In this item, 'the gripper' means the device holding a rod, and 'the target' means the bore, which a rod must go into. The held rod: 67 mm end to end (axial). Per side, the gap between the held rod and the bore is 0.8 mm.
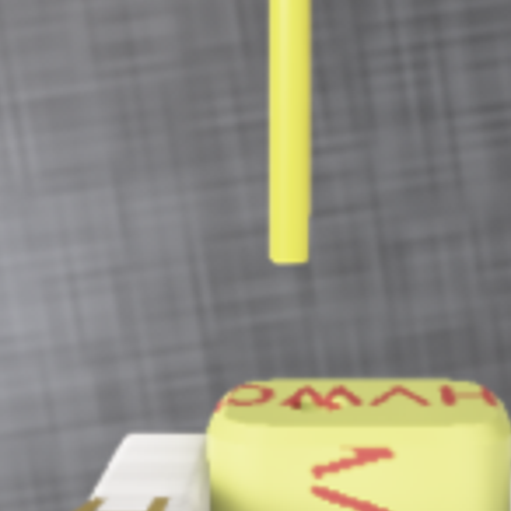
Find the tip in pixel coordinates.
[290, 258]

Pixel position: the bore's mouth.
[316, 404]

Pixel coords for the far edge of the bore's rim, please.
[316, 397]

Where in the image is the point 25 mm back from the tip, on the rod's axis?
[290, 22]

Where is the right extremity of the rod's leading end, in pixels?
[308, 259]

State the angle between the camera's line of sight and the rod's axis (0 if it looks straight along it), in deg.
78°

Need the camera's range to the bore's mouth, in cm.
14.9 cm

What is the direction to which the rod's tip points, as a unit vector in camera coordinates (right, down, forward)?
[-0.02, 0.95, 0.32]

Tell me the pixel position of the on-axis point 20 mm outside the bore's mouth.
[315, 216]

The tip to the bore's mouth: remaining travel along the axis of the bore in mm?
14.4 mm

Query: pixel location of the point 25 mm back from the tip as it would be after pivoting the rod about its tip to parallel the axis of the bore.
[287, 22]

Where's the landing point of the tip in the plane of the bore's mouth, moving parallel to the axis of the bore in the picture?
[291, 386]

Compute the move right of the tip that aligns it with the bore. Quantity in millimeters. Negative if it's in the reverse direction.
2.7

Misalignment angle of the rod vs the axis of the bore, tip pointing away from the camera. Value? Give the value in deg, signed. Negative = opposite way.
4

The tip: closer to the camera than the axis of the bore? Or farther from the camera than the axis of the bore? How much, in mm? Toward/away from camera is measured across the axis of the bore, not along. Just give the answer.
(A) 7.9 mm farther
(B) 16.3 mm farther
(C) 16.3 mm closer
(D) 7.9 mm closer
A

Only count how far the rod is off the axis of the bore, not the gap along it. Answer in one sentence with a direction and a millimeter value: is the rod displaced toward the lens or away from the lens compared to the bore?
It is displaced 7.9 mm away from the lens.
